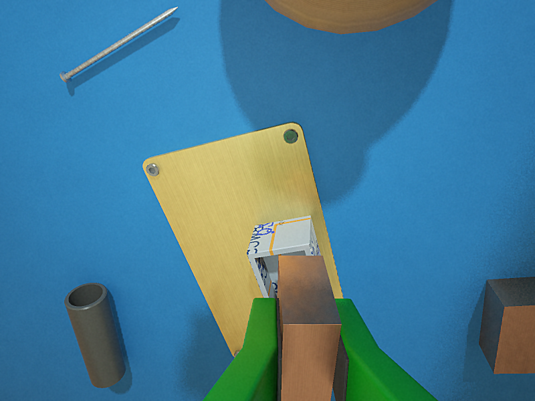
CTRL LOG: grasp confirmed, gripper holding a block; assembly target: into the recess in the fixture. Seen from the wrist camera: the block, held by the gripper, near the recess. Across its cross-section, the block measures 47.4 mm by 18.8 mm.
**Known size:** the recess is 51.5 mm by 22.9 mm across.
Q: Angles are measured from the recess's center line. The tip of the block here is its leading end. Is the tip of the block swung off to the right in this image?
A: No.
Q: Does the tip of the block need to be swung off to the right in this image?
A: Yes.
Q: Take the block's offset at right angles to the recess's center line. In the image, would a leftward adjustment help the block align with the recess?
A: Yes
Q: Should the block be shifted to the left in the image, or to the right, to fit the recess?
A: It should be shifted to the left.
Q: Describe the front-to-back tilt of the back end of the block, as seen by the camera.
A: Leaning toward the camera
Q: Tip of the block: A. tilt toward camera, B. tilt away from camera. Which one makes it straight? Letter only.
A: A
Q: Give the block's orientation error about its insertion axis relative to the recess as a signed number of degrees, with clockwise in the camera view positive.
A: 17°
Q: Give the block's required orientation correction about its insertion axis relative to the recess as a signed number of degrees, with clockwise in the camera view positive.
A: -17°
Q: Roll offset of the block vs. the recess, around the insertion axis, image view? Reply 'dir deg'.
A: cw 17
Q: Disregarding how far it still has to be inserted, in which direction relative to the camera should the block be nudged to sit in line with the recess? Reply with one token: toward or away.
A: away
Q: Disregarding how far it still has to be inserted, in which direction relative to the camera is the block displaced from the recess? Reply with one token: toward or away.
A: toward
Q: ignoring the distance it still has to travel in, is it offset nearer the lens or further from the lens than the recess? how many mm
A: nearer the lens, 3.6 mm
